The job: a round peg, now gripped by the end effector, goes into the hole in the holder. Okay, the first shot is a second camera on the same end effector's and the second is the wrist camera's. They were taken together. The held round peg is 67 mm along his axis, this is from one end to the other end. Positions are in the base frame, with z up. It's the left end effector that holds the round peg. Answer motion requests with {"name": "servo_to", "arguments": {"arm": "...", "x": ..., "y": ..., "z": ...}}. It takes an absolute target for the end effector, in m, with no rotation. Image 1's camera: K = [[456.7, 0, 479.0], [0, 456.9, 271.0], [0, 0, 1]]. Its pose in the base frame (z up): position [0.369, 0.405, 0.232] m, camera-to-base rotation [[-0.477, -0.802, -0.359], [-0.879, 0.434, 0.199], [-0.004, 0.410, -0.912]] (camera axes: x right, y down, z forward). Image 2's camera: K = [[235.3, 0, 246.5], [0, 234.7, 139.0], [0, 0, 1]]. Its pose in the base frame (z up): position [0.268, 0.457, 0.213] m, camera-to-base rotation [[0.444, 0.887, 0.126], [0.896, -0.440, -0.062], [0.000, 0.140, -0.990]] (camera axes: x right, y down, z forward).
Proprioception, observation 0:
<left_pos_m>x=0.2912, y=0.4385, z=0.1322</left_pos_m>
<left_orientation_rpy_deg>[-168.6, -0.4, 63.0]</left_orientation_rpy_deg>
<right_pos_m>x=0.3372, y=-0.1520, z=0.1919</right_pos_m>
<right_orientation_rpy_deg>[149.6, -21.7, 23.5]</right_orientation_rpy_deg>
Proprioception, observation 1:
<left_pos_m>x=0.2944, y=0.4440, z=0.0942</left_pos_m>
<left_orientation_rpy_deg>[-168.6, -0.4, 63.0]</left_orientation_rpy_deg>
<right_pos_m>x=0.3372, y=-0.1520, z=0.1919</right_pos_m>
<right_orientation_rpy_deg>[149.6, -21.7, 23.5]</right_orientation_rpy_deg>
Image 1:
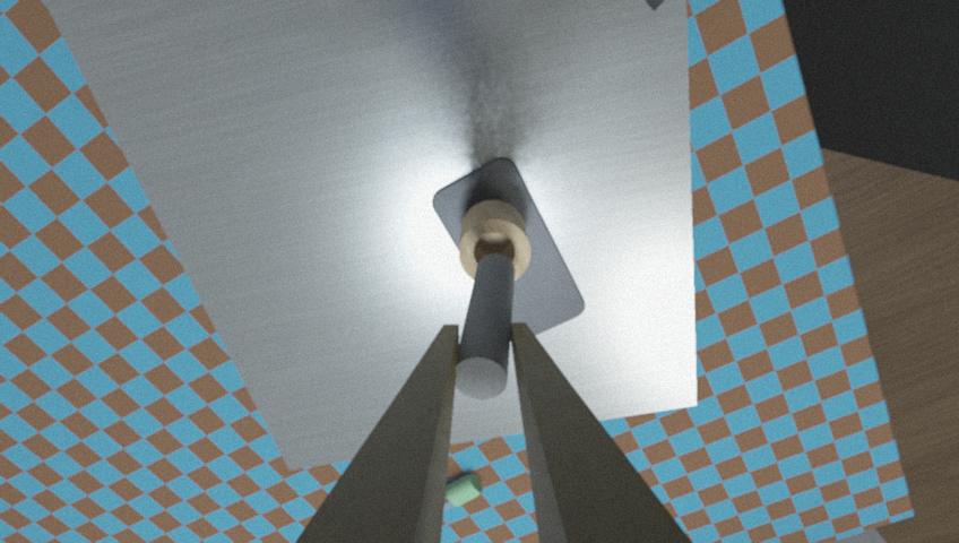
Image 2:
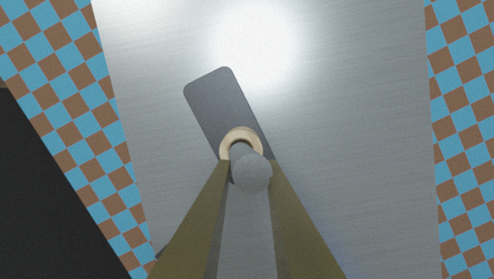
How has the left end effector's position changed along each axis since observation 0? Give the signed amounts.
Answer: x=0.0032, y=0.0055, z=-0.0380
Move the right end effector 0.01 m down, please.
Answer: {"name": "servo_to", "arguments": {"arm": "right", "x": 0.3372, "y": -0.1520, "z": 0.1819}}
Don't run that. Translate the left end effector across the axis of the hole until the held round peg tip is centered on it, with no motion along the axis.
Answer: {"name": "servo_to", "arguments": {"arm": "left", "x": 0.2955, "y": 0.4435, "z": 0.0942}}
